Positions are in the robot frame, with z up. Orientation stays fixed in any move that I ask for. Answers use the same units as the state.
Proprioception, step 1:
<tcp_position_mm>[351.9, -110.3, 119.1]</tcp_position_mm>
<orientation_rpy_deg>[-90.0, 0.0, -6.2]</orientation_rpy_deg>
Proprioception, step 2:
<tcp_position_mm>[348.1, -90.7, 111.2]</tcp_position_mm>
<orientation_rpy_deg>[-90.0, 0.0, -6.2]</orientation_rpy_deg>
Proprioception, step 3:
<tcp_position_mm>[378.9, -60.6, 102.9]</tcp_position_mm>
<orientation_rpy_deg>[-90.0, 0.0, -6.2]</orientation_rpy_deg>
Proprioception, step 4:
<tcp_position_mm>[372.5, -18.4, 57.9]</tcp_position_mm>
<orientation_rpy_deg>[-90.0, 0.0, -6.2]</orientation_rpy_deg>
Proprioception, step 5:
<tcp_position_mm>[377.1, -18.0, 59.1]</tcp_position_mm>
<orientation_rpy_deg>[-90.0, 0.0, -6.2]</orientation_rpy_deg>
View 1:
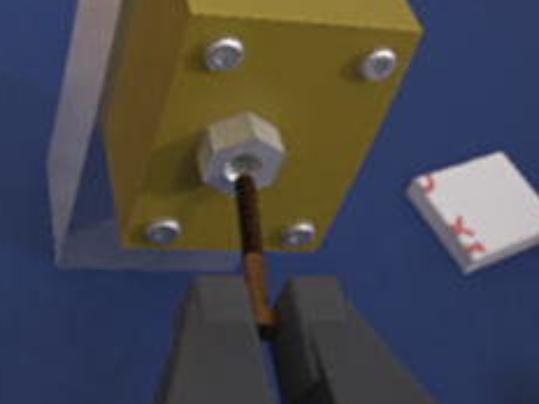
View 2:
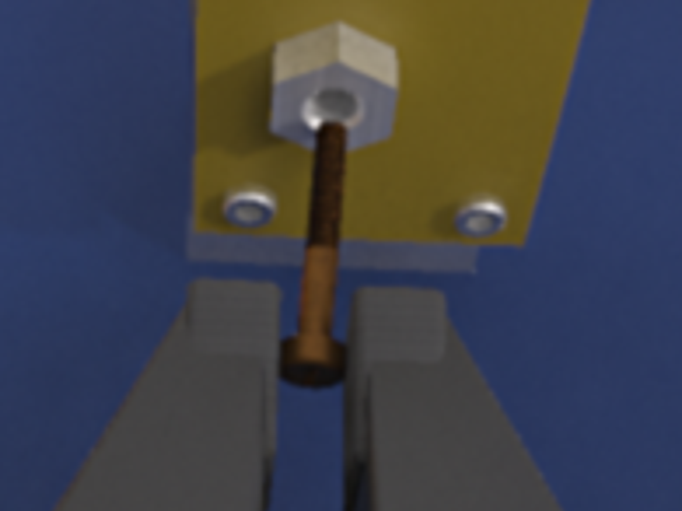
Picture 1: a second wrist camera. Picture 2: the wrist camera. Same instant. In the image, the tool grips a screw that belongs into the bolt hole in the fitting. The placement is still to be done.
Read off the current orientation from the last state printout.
[-90.0, 0.0, -6.2]
